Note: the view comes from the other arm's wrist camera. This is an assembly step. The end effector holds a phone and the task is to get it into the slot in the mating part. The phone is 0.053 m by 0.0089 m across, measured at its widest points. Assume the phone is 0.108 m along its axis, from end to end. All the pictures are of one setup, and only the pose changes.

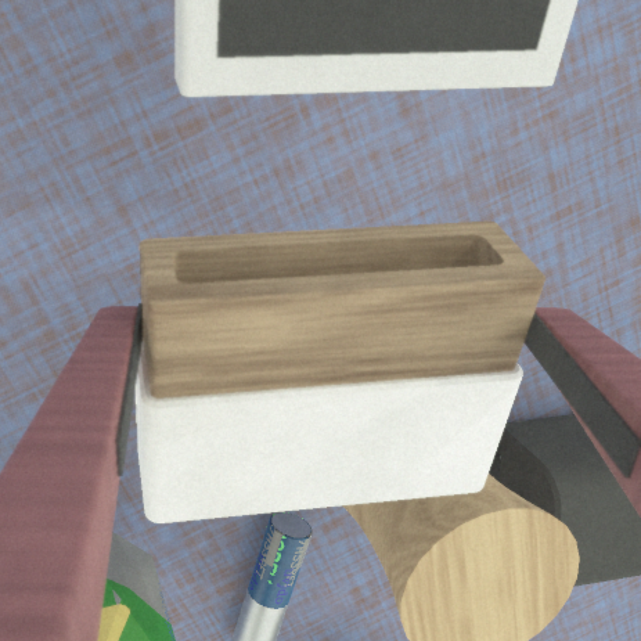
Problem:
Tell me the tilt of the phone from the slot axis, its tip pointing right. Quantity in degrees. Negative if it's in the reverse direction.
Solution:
0
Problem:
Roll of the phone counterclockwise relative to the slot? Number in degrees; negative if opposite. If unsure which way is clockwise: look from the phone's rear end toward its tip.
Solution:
0
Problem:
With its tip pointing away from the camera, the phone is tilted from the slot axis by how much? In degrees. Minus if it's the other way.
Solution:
0
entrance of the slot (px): [338, 257]

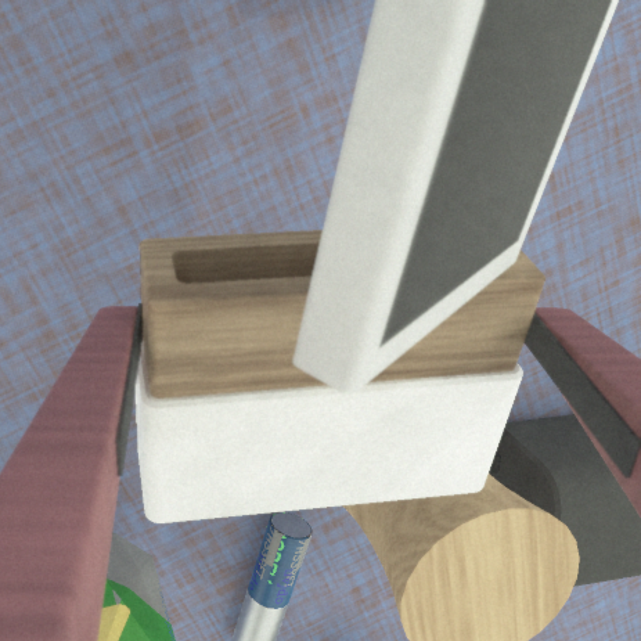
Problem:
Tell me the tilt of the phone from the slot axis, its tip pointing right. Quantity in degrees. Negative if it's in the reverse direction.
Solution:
-5
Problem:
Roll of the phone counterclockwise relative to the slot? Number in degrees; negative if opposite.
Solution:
41
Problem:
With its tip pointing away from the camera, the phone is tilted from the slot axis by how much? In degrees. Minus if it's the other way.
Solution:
-4
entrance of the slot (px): [338, 257]

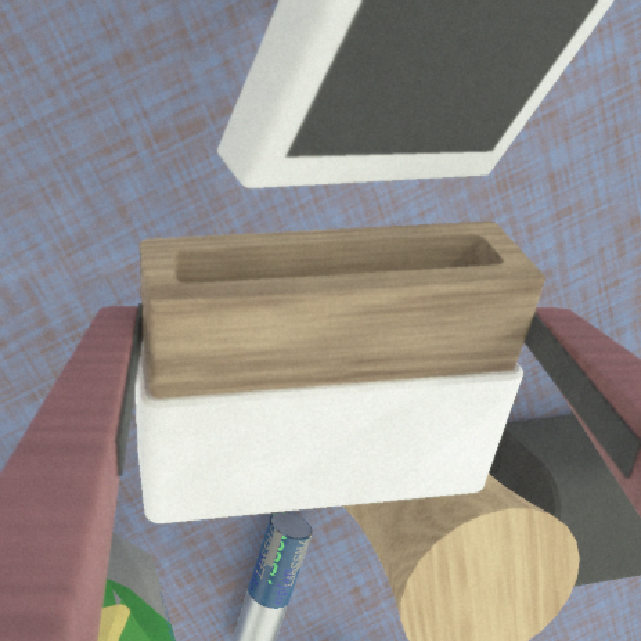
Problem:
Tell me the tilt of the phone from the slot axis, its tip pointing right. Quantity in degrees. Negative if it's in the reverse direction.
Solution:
-19
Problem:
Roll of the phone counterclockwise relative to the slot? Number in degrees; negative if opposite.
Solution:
22
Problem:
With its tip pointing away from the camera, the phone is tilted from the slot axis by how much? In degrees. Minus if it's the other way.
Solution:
5
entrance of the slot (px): [338, 257]

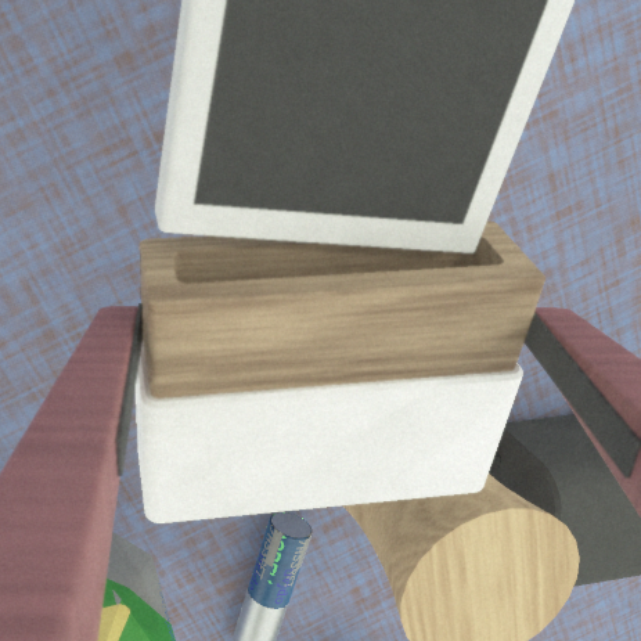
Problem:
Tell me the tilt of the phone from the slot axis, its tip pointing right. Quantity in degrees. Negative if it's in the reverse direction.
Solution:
-7
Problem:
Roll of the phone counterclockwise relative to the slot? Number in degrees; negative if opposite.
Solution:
0
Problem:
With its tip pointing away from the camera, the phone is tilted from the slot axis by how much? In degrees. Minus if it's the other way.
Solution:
-4
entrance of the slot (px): [338, 257]

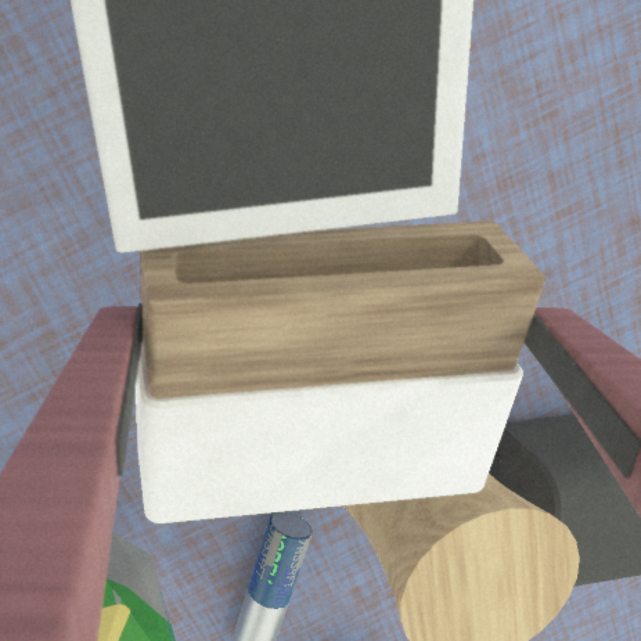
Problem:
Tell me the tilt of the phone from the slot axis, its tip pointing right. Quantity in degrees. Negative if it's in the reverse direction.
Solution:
8
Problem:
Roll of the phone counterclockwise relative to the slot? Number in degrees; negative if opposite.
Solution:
-6
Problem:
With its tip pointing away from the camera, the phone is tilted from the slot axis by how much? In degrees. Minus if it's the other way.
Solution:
-3
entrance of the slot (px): [338, 257]

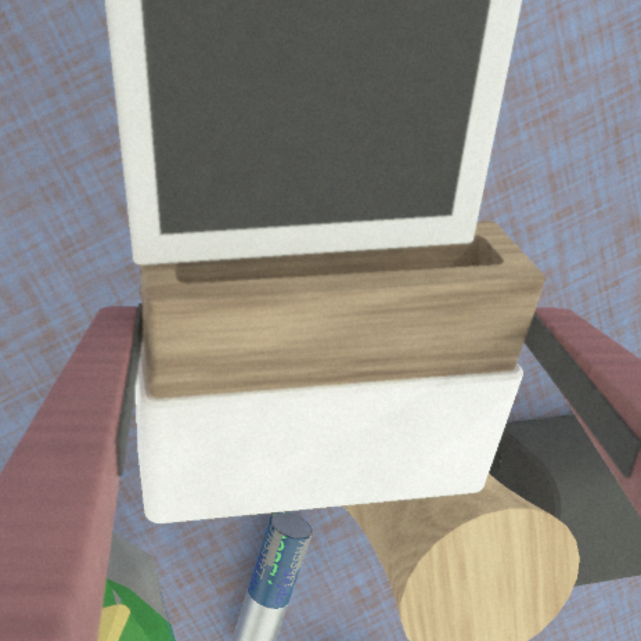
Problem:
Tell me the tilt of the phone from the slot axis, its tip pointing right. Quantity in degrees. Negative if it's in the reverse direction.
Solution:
3
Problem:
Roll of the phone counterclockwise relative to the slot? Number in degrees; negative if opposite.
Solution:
-5
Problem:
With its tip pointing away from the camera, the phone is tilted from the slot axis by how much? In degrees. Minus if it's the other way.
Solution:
2
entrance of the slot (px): [338, 257]

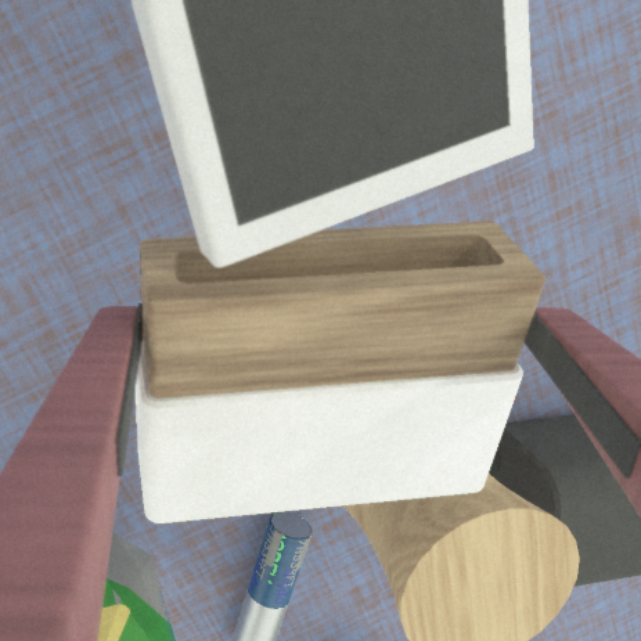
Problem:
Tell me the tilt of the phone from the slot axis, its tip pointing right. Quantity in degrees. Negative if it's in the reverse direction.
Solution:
17
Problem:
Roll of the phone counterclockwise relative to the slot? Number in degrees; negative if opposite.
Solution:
11
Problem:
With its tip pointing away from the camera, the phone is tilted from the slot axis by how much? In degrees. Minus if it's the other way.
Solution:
-3
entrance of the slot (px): [338, 257]

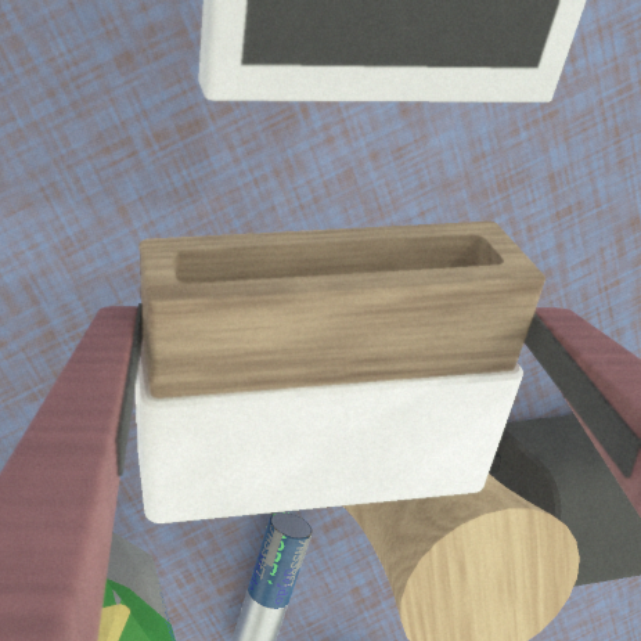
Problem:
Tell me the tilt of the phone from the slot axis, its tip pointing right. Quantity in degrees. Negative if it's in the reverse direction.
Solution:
-2
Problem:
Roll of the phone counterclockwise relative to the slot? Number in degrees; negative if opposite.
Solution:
0
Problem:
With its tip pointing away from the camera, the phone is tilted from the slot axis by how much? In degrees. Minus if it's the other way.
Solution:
1
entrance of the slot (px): [338, 257]
